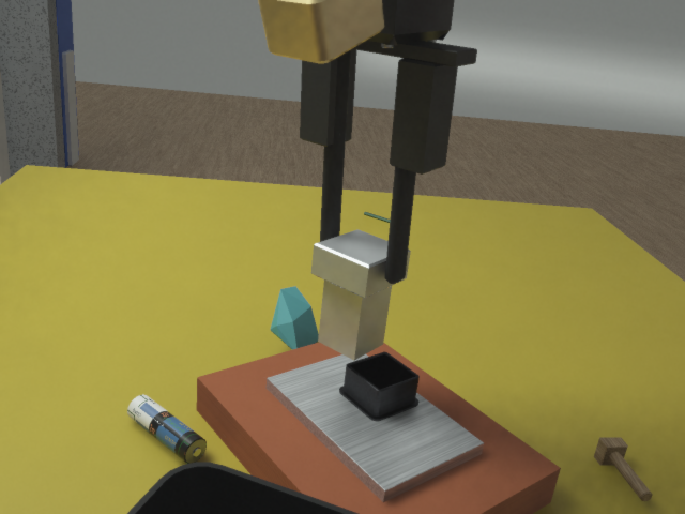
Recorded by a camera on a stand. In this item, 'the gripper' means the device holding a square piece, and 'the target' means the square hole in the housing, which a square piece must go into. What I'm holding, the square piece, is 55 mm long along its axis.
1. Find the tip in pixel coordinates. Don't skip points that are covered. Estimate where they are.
[350, 342]
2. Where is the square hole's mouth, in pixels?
[382, 370]
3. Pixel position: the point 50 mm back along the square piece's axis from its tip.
[361, 256]
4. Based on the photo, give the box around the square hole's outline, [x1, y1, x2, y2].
[349, 353, 416, 388]
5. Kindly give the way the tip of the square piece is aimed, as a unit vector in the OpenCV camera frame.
[-0.10, 0.92, 0.39]
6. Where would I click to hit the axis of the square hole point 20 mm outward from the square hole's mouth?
[387, 337]
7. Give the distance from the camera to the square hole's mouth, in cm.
35.9 cm
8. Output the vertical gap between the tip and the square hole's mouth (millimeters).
11 mm
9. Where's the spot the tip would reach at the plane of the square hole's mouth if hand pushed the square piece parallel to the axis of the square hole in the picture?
[348, 360]
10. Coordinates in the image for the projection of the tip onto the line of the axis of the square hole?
[385, 352]
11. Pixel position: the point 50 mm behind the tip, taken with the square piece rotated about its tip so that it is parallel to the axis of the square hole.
[361, 256]
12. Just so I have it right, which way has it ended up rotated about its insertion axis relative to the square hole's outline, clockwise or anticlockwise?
Anticlockwise
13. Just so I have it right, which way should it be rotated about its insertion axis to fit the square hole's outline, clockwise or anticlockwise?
Clockwise
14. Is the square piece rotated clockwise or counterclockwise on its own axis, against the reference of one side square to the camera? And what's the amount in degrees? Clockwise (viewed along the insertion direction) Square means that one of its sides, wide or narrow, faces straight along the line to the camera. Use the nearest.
Clockwise, 36 degrees
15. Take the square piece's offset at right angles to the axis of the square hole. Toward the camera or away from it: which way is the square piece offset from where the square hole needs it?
Away
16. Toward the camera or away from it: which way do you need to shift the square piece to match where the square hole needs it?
Toward
